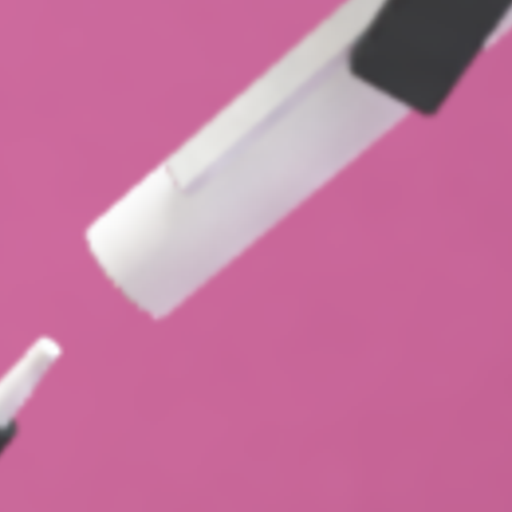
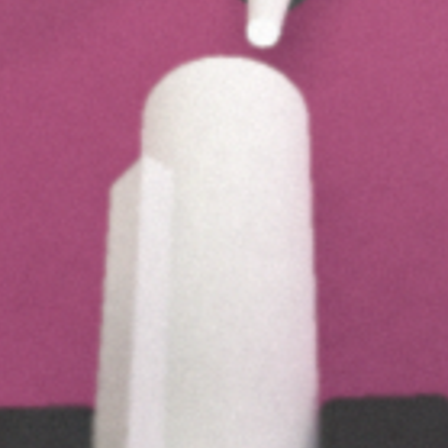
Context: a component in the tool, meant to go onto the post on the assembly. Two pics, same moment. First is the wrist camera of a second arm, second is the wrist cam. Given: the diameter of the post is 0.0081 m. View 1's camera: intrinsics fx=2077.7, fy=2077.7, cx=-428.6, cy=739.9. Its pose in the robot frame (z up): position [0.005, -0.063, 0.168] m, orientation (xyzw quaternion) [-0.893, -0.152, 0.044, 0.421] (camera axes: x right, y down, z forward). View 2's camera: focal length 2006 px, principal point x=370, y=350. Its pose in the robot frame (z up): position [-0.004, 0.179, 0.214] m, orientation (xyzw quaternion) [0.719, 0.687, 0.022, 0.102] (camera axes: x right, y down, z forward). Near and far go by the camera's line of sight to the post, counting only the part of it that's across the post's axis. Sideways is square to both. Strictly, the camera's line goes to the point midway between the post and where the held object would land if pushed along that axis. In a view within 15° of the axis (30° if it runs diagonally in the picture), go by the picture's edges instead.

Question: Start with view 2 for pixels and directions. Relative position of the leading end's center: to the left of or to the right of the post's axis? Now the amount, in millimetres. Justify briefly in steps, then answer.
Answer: Leading end at x=225, y=120, post at x=262, y=32
Gap along the axis ≈ 12.6 mm
Pushed straight on, it lands at x=239, y=43
Its miss has a component of 21.4 px to the left
Scale that way ≈ 12.55 px/mm
Offset = 21.4 / 12.55 = 1.7 mm
Answer: 1.7 mm left
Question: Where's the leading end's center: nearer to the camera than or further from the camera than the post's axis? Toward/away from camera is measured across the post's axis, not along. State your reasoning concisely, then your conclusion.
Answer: View 2: leading end at x=225, y=120, post at x=262, y=32
View 1: leading end at x=125, y=273, post at x=49, y=347
Let g be the gap along the axis, d the offset away from view 2's camera, and s the offset to the right in view 2
s ≈ -1.7 mm
In view 2 it looks 6.9 mm out along the axis: 0.46 g + 0.89 d + 0.01 s = 6.9
In view 1 it looks 10.9 mm out along the axis: 0.92 g - 0.03 d + 0.39 s = 10.9
Solving: g = 12.6 mm, d = 1.3 mm
Answer: further
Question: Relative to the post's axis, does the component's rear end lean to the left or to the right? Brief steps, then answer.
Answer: Leading end at x=225, y=120
30 mm back along its center line: x=222, y=415
If it were straight, that would be at x=184, y=356
The difference has a component of 47.5 px to the right
At about 15.73 px/mm, that's 47.5 / 15.73 = 3.0 mm
Its rear end leans asin(3.0 / 30) = 6° that way, so its leading end points to the left
Answer: right
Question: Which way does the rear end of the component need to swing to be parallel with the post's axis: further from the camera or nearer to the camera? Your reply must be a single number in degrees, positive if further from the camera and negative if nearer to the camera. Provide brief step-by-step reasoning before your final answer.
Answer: Leading end at x=225, y=120
30 mm back along its center line: x=222, y=415
If it were straight, that would be at x=184, y=356
The difference has a component of 57.1 px further from the camera
At about 12.46 px/mm, that's 57.1 / 12.46 = 4.6 mm
Its rear end leans asin(4.6 / 30) = 9° that way, so its leading end points nearer to the camera
Answer: -9
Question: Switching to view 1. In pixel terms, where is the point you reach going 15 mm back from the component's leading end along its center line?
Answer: x=237, y=177
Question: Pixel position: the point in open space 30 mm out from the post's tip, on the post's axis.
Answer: x=229, y=134
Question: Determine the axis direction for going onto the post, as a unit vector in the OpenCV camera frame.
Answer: [-0.47, 0.61, 0.63]
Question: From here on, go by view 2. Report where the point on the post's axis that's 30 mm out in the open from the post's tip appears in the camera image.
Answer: x=231, y=235
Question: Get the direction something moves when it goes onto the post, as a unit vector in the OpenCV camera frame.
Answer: [0.03, -0.59, 0.81]
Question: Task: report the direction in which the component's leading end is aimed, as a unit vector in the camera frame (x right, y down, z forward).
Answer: [-0.04, -0.71, 0.70]
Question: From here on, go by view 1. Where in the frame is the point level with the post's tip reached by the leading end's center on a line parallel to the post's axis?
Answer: x=53, y=358
